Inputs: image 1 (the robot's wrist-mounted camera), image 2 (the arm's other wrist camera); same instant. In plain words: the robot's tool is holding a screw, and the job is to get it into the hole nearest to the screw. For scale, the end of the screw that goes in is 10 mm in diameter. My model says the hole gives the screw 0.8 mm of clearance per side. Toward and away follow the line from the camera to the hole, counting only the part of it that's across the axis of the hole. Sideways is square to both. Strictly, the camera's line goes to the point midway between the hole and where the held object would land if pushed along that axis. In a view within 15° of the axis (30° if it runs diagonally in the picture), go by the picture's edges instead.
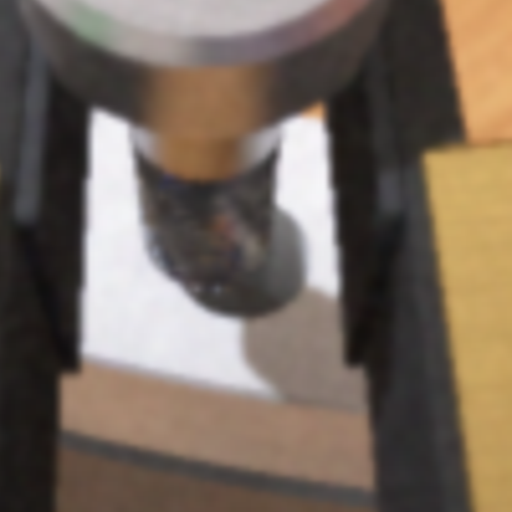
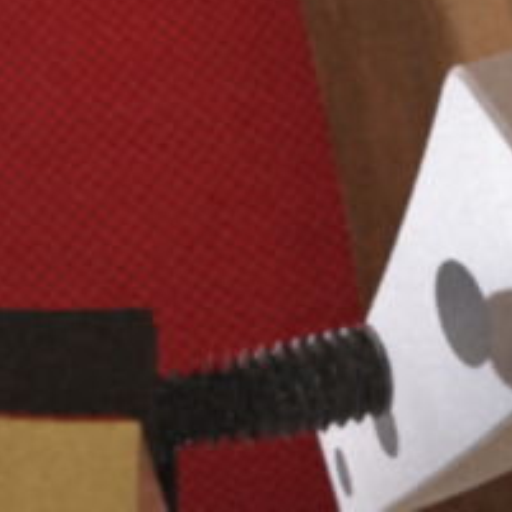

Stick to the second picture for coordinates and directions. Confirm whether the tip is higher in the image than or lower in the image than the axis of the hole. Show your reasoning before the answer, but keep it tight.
Tip at [376, 368], hole at [461, 314]
Gap along the axis ≈ 8.7 mm
Pushed straight in, it lands at [460, 339]
Its miss has a component of 23.2 px toward the bottom of the picture
Scale that way ≈ 9.66 px/mm
Offset = 23.2 / 9.66 = 2.4 mm
Answer: lower

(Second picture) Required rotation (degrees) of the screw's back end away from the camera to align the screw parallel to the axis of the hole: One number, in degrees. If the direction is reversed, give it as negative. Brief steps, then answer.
If it were straight, the screw would be seen about 74° from end-on
It's seen about 74° from end-on
Its back end leans 74 - 74 = 0°
Answer: 0

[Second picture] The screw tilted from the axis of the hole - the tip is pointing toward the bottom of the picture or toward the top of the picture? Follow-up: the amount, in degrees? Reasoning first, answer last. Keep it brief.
Tip at [376, 368]
10 mm back along its center line: [270, 394]
If it were straight, that would be at [270, 396]
The difference has a component of 1.8 px toward the top of the picture
At about 10.18 px/mm, that's 1.8 / 10.18 = 0.2 mm
Its back end leans asin(0.2 / 10) = 1° that way, so its tip points toward the bottom of the picture
Answer: 1° down
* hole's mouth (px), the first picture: [242, 257]
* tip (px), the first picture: [207, 236]
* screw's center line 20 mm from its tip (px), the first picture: [206, 133]
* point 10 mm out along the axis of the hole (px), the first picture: [244, 218]
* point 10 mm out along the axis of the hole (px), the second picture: [362, 347]
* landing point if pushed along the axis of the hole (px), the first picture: [208, 269]
